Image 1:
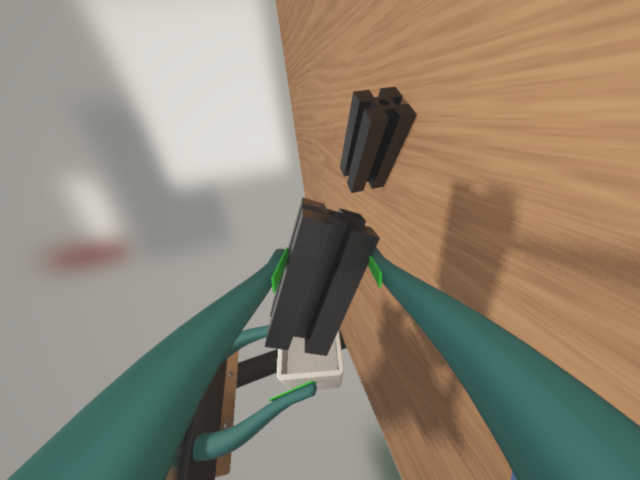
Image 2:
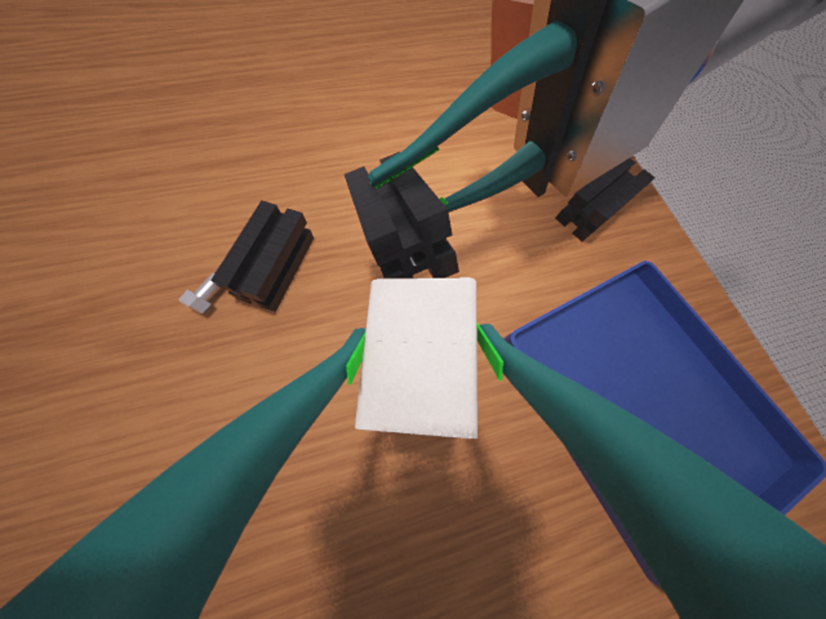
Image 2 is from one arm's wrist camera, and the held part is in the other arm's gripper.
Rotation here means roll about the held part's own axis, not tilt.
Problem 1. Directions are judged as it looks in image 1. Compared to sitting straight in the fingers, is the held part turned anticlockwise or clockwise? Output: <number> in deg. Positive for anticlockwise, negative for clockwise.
5
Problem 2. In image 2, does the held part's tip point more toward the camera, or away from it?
Toward
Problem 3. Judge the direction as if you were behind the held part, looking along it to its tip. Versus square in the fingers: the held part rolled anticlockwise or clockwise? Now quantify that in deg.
5 deg anticlockwise
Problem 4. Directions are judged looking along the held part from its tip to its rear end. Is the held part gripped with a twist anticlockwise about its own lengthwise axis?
No
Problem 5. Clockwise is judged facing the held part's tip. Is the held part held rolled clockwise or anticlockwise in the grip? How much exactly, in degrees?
5 deg clockwise
